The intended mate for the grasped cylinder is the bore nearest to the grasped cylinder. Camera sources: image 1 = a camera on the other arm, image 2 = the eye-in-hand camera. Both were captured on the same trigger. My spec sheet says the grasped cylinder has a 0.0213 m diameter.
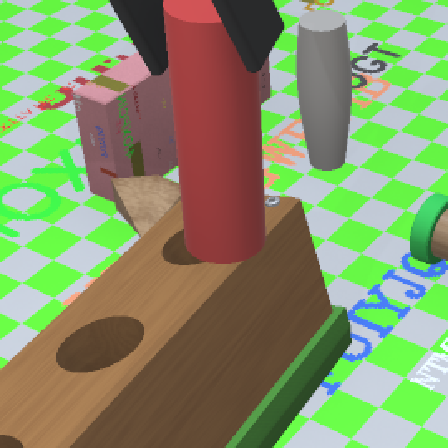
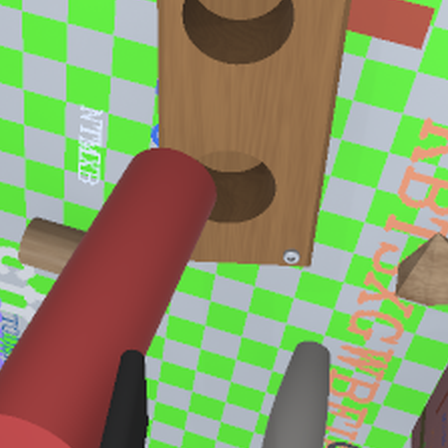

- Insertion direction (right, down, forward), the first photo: [0.23, 0.84, 0.49]
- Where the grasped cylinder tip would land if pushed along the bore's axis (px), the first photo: (231, 254)
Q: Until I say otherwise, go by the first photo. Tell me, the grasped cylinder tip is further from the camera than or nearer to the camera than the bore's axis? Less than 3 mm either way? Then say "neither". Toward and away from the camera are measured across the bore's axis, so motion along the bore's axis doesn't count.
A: Nearer
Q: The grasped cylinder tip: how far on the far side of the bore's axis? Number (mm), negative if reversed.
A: -12.0
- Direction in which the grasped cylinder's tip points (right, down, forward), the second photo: [0.26, -0.57, 0.78]
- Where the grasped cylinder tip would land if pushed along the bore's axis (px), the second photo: (173, 171)
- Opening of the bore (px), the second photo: (228, 188)
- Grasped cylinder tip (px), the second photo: (171, 185)
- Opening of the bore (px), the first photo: (201, 241)
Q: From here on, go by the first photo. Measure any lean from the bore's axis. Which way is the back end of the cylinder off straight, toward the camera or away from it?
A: Toward the camera, by 9.5°.
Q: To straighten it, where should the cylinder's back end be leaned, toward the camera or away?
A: It should be leaned away from the camera.
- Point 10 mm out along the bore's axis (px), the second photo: (226, 217)
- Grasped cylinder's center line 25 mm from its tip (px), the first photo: (220, 159)
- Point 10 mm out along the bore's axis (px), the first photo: (190, 210)
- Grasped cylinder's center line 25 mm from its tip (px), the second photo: (129, 263)
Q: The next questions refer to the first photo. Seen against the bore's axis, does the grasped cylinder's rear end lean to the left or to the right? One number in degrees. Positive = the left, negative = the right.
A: -11.2
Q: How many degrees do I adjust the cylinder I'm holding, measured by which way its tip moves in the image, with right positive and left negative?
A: 11.2°
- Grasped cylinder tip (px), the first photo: (225, 238)
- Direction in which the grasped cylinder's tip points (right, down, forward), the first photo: [-0.01, 0.81, 0.59]
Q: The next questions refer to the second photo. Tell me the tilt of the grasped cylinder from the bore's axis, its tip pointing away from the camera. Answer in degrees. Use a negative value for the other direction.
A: -1.6
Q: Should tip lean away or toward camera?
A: away
